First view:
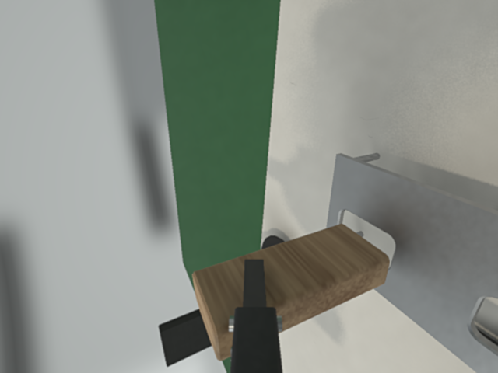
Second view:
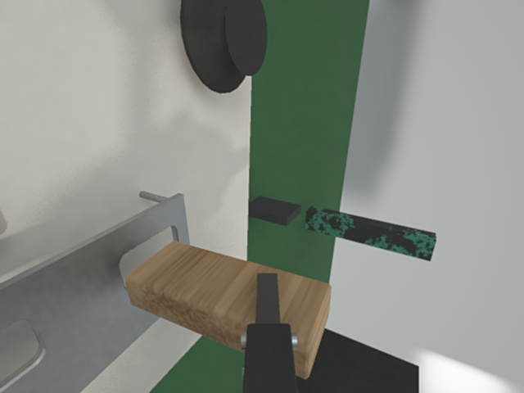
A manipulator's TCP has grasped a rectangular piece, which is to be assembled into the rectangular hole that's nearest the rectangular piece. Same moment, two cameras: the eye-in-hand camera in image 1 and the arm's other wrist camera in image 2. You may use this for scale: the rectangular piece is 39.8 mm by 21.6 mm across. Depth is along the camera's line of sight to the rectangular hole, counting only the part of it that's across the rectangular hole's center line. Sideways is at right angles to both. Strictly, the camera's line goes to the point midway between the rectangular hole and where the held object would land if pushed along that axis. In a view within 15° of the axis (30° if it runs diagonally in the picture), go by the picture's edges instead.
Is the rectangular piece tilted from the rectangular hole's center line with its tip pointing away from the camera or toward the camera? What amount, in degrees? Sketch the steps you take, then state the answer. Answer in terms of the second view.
If it were straight, the rectangular piece would be seen about 50° from end-on
It's seen about 50° from end-on
Its rear end leans 50 - 50 = 0°
Answer: 0°
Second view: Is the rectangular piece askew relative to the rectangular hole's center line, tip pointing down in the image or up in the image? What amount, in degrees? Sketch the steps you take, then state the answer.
Tip at (154, 270)
50 mm back along its center line: (226, 295)
If it were straight, that would be at (224, 300)
The difference has a component of 5.7 px up in the image
At about 2.08 px/mm, that's 5.7 / 2.08 = 2.7 mm
Its rear end leans asin(2.7 / 50) = 3° that way, so its tip points down in the image
Answer: down, 3°
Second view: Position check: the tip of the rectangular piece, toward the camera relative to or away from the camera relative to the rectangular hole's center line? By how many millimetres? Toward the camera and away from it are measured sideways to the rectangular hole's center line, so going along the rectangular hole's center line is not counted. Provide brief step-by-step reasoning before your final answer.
The second view: tip at (154, 270), rectangular hole at (153, 256)
The first view: tip at (361, 251), rectangular hole at (362, 238)
Let g be the gap along the axis, d the offset away from the second view's camera, and s the offset downward in the second view
s ≈ 7.1 mm
In the second view it looks 4.4 mm out along the axis: 0.74 g + 0.67 d - 0.02 s = 4.4
In the first view it looks 6.9 mm across the axis (down is positive): -0.99 d + 0.14 s = 6.9
Solving: g = 11.5 mm, d = -6.0 mm
Answer: toward, 6.0 mm
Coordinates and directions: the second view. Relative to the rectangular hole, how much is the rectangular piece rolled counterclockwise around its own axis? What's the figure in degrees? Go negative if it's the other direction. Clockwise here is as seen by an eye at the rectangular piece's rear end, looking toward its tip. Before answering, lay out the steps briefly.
Across its tip, its midline runs from (128, 291) to (176, 253)
Matched to the rectangular hole, that would run from (128, 291) to (176, 253)
So it's rolled about 0°
Answer: 0
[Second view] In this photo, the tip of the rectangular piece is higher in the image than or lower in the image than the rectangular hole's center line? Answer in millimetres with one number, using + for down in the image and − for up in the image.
7.1
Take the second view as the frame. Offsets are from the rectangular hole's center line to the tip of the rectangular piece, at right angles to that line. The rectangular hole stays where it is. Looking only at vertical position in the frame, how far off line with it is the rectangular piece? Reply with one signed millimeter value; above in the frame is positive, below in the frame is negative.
-7.1 mm
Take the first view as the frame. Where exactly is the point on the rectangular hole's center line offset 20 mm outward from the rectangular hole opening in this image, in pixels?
(339, 247)
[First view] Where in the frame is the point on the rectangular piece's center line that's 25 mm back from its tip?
(329, 264)
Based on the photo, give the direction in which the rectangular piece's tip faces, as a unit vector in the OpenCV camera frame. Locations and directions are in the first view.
[0.91, -0.20, 0.38]
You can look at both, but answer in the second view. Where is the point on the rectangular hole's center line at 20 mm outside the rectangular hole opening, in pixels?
(176, 266)
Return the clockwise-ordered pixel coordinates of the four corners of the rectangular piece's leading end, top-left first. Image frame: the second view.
(124, 277), (174, 240), (178, 265), (132, 305)
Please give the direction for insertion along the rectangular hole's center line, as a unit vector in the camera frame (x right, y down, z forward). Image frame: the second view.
[-0.88, -0.19, 0.43]
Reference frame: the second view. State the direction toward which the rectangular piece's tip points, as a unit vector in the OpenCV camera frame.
[-0.91, -0.15, 0.40]
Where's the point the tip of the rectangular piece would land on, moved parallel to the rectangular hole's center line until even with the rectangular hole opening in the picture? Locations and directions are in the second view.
(141, 264)
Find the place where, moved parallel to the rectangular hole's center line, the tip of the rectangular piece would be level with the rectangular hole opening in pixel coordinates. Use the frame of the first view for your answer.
(374, 246)
